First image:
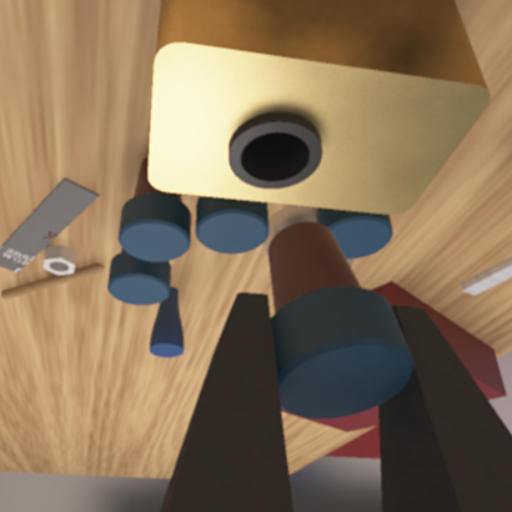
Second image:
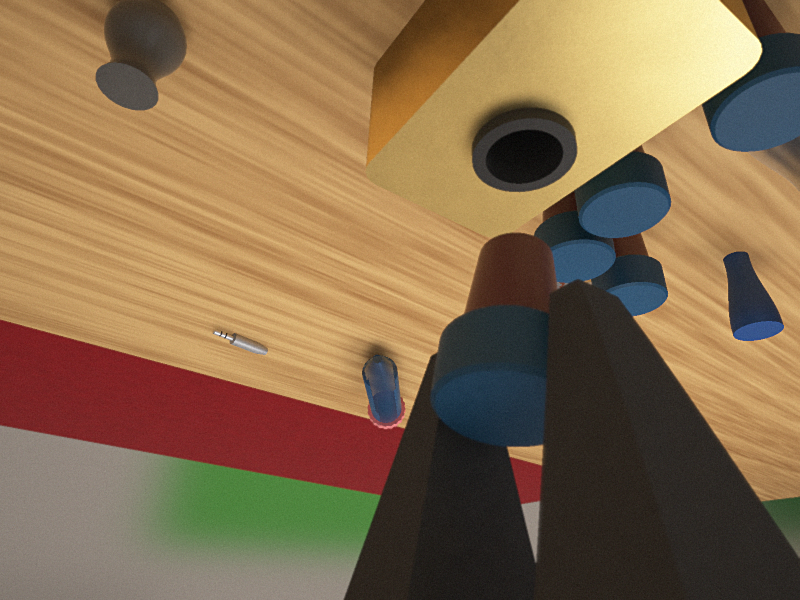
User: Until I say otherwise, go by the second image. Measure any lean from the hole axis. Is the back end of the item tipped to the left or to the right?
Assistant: left
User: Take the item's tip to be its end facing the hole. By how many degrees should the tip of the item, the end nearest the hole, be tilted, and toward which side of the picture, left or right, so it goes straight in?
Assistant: 5° to the left
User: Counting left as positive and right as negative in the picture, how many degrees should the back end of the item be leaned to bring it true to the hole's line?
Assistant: -5°
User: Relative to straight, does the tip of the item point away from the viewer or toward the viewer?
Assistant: away
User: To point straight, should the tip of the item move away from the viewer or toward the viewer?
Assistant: toward
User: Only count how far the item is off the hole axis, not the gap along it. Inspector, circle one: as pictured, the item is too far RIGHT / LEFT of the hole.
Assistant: Left
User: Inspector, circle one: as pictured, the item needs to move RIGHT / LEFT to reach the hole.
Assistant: Right
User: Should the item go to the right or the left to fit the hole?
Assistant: It should go to the right.
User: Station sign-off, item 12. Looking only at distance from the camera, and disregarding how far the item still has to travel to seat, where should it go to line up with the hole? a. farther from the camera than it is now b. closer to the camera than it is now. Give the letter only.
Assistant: a
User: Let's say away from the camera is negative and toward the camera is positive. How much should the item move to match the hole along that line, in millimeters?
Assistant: -8.5 mm
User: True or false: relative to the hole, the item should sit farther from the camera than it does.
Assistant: True
